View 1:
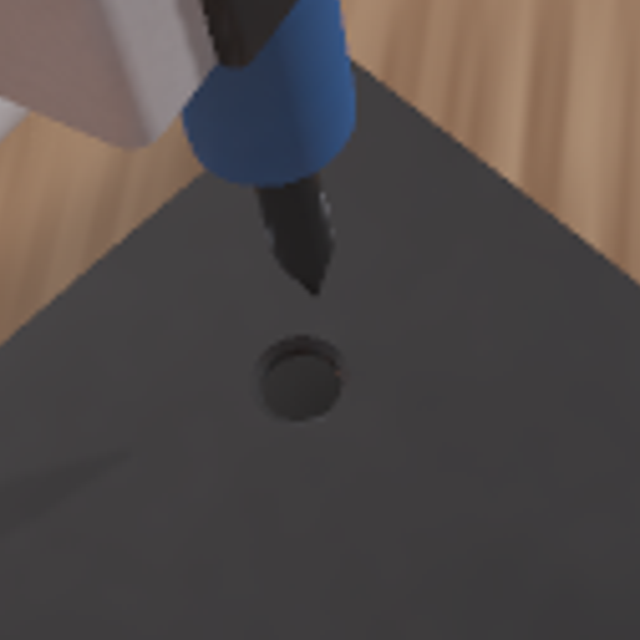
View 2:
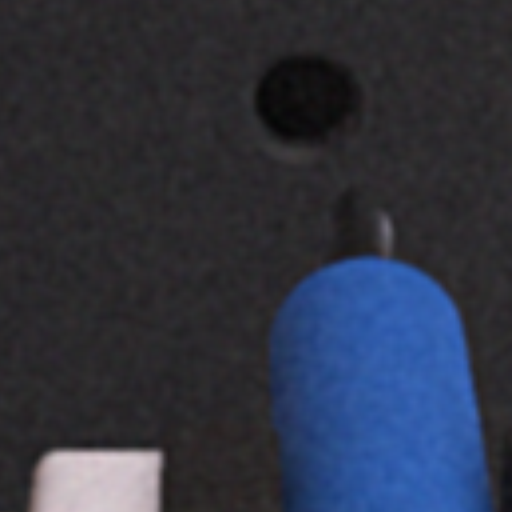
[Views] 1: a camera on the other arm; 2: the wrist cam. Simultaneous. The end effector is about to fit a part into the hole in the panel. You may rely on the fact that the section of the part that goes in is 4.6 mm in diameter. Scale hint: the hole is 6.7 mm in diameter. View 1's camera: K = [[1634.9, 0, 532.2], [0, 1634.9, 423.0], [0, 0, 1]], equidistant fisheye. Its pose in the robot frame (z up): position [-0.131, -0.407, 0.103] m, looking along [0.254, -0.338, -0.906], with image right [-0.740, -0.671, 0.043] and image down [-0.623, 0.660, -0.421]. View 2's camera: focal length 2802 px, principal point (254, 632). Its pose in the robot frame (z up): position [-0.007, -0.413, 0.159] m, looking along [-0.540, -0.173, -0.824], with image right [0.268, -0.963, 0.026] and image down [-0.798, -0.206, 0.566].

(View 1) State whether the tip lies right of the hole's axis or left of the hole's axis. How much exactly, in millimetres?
2 mm right
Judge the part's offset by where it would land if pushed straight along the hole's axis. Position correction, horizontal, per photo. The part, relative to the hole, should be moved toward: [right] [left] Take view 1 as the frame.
Left
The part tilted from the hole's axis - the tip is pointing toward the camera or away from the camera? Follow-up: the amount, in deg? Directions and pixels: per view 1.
1 degree toward
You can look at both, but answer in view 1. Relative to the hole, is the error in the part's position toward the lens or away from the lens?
Away from the lens
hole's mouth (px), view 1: (300, 380)
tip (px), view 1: (314, 292)
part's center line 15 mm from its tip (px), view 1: (287, 183)
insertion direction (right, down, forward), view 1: [-0.04, 0.42, 0.91]
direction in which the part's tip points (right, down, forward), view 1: [0.01, 0.43, 0.90]
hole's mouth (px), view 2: (302, 107)
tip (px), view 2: (349, 192)
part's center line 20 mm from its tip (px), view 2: (363, 327)
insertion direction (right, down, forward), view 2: [-0.03, -0.57, 0.82]
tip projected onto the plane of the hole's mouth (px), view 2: (340, 119)
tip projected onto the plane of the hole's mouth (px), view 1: (325, 360)
